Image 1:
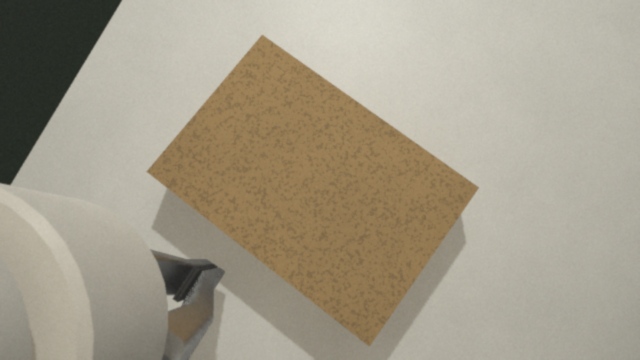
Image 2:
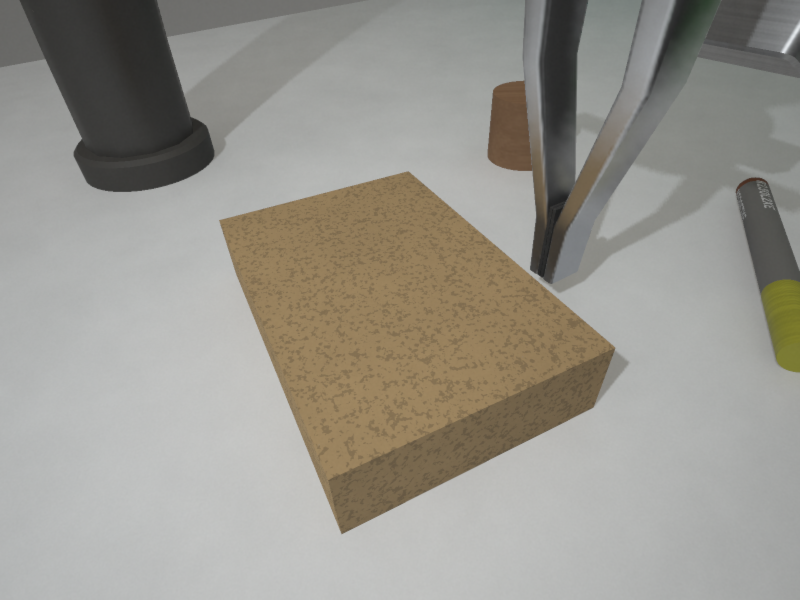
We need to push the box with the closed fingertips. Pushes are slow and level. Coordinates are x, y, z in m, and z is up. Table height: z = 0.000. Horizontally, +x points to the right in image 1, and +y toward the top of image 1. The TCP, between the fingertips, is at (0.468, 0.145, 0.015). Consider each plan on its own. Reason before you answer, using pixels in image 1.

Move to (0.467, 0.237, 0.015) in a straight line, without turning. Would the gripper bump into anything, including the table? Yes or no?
Path of the gripper's tip: (207, 278) to (212, 120)
Height above the table: 0.015 m to 0.015 m
After 0.024 m, a finger hits the box at (219, 228).
Answer: Yes

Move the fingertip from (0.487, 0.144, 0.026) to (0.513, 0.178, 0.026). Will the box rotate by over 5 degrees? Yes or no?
Center of mass: (312, 184)
Path: (235, 282) to (285, 217)
The line of the push goes through the center of mass.
That leaves almost no lever to turn it.
Answer: No
